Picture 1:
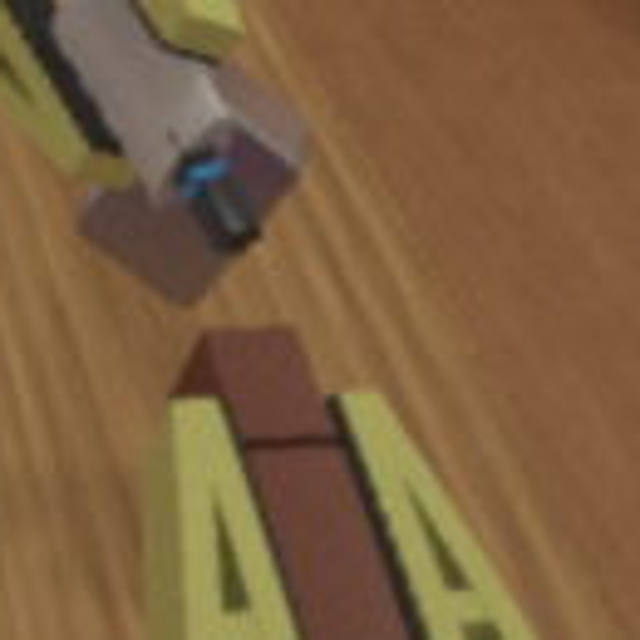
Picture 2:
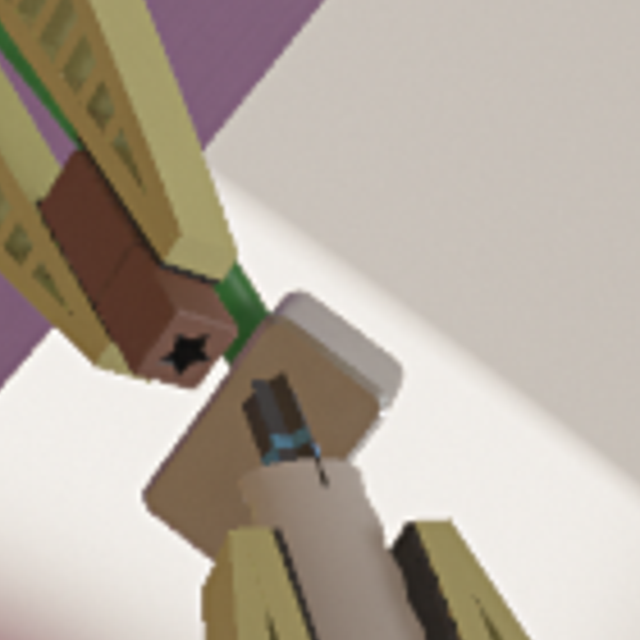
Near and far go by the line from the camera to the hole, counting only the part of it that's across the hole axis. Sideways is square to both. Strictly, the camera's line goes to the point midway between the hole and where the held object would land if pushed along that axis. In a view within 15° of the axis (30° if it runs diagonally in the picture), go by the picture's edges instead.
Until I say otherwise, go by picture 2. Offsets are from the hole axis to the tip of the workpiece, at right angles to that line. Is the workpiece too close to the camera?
Yes.

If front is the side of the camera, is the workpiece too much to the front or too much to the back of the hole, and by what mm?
Too much to the front, 8.8 mm.

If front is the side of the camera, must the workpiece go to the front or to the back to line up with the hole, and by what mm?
To the back, 8.8 mm.

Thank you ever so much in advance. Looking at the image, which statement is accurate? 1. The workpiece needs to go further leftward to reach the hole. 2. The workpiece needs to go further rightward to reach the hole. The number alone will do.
1

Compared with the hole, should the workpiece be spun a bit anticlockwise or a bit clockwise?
clockwise

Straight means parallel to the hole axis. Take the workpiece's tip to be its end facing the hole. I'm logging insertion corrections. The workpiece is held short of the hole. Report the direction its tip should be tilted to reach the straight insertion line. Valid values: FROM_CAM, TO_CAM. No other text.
FROM_CAM

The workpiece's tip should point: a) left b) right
a

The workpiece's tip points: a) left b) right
b
